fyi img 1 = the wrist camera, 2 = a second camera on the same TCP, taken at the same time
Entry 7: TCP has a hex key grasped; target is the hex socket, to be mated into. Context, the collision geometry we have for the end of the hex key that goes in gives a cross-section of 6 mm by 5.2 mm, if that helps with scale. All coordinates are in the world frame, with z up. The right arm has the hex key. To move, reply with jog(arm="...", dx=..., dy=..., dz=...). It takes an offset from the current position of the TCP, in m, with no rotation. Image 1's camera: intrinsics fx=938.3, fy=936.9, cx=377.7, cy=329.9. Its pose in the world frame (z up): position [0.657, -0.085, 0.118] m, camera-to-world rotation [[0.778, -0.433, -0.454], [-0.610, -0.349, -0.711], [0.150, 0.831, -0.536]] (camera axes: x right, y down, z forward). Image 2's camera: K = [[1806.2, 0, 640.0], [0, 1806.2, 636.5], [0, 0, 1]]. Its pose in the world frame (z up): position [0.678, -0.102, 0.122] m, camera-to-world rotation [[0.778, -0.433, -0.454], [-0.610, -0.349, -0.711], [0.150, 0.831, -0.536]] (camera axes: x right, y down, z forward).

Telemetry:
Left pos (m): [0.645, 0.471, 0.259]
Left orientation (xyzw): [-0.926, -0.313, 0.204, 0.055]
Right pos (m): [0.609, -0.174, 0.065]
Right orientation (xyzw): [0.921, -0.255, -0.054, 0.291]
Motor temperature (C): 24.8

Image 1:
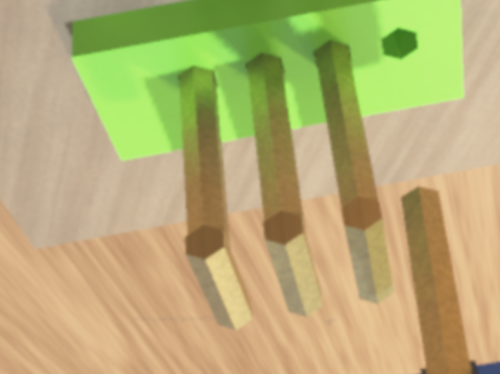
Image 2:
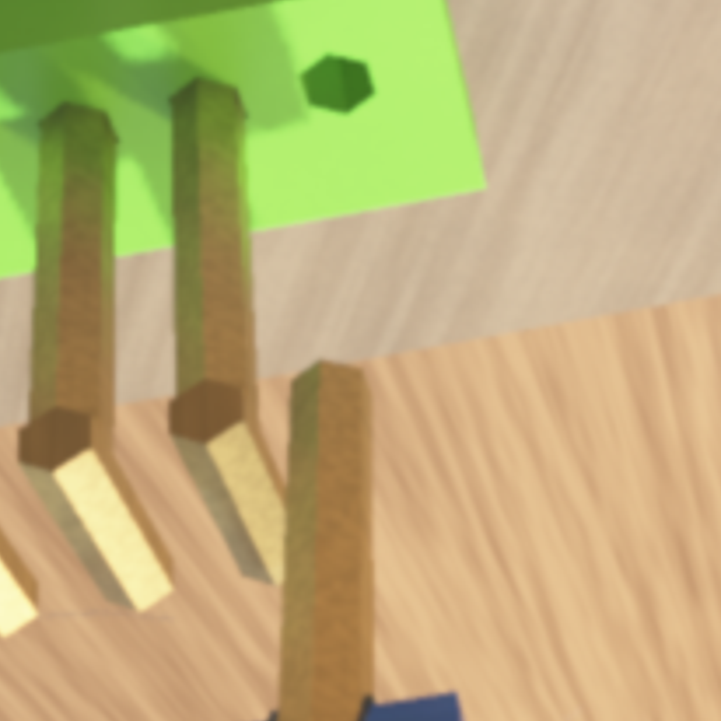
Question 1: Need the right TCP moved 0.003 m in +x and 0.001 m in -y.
jog(arm="right", dx=0.003, dy=-0.001, dz=0.000)
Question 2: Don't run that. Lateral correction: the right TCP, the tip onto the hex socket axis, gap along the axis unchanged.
jog(arm="right", dx=0.002, dy=-0.001, dz=0.000)
